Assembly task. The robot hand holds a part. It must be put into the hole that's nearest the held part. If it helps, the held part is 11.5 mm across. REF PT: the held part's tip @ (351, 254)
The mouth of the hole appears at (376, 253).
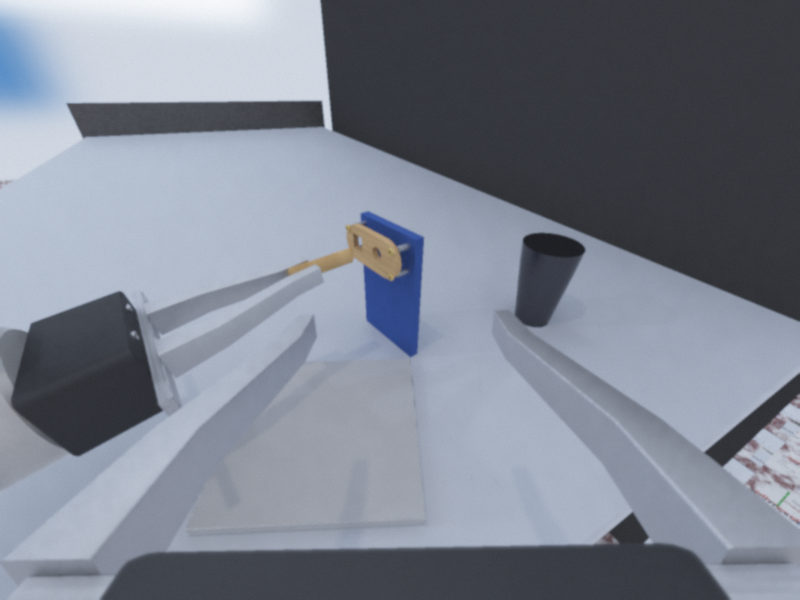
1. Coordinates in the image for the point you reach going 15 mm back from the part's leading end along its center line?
(334, 260)
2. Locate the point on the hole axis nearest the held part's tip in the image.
(353, 261)
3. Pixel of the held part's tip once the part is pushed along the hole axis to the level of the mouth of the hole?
(374, 247)
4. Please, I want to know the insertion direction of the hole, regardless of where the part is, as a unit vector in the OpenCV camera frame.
[0.77, -0.35, 0.54]
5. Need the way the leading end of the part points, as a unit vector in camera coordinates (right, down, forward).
[0.79, -0.37, 0.49]
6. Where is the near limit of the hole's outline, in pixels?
(380, 252)
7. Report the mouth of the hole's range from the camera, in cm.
27.3 cm
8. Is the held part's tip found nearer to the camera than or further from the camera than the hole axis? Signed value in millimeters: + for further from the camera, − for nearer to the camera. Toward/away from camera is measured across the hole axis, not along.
-0.5
